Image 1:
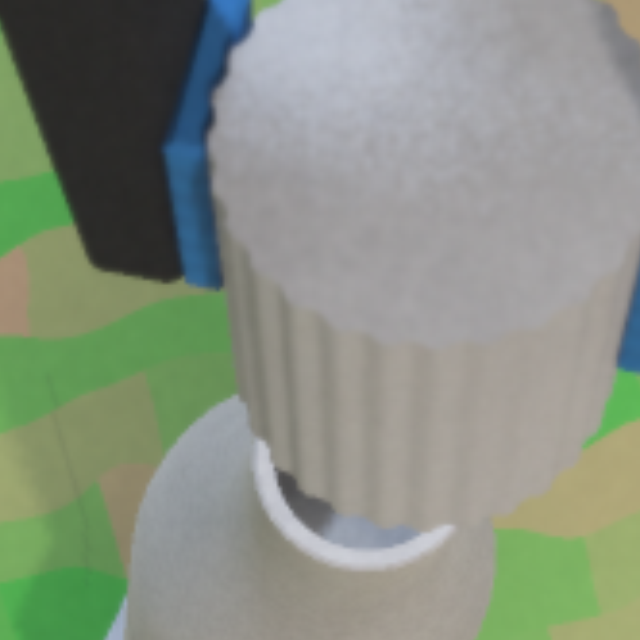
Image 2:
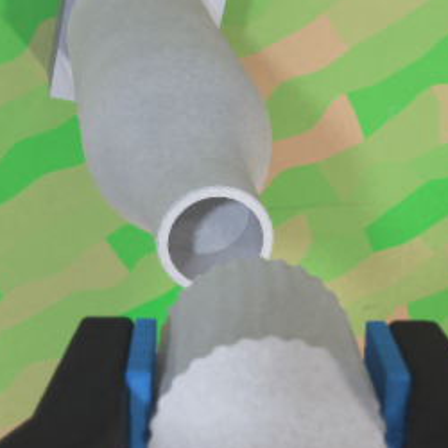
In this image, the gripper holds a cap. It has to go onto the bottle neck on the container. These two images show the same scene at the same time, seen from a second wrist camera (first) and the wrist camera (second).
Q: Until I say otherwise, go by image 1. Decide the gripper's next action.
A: Swing the cap's rear end 6 deg right and 9 deg down in the image, pivoting on its leading end. Then push it straight on.

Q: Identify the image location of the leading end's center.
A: (423, 353)

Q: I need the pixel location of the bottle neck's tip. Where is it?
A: (367, 458)

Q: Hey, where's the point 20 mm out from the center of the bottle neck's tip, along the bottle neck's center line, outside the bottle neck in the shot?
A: (398, 400)

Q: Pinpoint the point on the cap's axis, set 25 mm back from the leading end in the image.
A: (434, 170)

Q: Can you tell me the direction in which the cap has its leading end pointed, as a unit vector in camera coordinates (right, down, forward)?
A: [0.07, 0.26, 0.96]

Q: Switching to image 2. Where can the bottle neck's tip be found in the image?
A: (215, 242)

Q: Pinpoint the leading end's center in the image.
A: (255, 350)

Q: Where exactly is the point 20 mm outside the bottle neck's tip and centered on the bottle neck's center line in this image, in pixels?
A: (237, 300)

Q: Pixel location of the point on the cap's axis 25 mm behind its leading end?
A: (265, 433)

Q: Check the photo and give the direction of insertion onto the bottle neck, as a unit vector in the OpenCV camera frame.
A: [-0.18, -0.45, 0.87]

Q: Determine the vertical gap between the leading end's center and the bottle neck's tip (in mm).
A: 34.1 mm

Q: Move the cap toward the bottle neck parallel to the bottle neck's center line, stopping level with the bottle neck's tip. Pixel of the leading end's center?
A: (215, 242)

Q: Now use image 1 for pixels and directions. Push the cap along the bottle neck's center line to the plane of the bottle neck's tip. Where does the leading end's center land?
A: (366, 459)

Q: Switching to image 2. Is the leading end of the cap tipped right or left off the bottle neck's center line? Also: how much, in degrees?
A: Right, 5 deg
